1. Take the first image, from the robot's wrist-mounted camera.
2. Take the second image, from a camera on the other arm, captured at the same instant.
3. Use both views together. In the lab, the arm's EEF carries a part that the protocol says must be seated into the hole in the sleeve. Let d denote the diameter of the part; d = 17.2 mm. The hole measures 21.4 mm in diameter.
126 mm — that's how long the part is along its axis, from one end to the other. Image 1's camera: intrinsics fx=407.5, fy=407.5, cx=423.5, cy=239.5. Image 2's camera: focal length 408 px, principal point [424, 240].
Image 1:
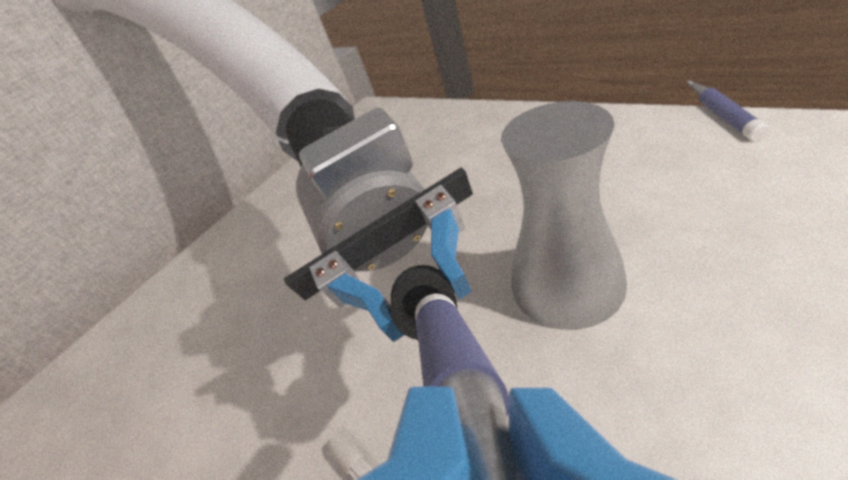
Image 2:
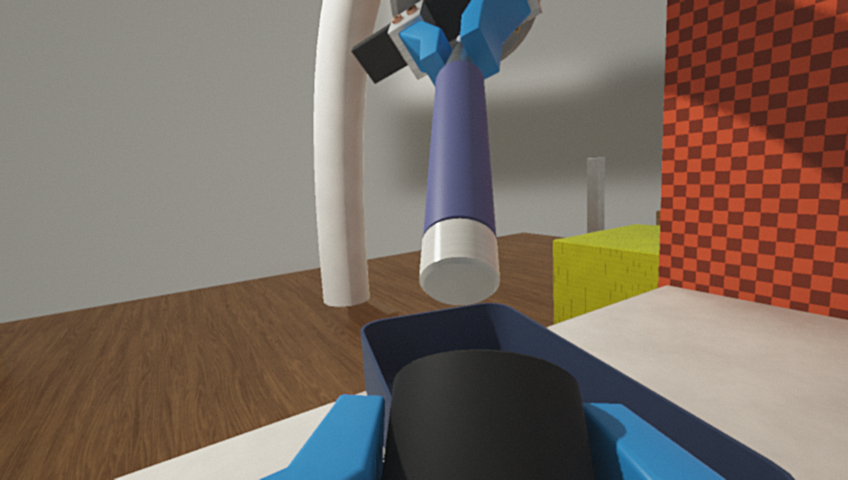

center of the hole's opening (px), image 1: [423, 307]
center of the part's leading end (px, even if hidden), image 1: [436, 314]
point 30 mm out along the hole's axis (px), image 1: [425, 322]
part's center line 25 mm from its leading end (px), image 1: [441, 329]
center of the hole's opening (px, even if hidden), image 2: [483, 389]
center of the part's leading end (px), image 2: [459, 285]
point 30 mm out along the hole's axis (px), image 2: [481, 256]
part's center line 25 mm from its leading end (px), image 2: [459, 204]
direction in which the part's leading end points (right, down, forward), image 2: [-0.06, 0.75, -0.66]
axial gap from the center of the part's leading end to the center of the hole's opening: 22.3 mm
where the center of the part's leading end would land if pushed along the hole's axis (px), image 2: [456, 389]
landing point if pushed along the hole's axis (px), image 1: [433, 304]
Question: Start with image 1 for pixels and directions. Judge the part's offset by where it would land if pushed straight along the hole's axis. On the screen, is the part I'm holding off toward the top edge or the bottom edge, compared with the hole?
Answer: top
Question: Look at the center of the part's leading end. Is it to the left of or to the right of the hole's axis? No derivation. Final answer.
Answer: right
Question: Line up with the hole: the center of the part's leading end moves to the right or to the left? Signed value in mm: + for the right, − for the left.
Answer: -4.6
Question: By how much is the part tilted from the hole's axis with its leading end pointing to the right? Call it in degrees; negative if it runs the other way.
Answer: -1.3
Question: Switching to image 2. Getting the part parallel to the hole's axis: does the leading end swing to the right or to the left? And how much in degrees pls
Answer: 1.2° left
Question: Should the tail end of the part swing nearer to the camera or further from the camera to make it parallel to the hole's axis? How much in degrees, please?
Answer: 0.5° nearer
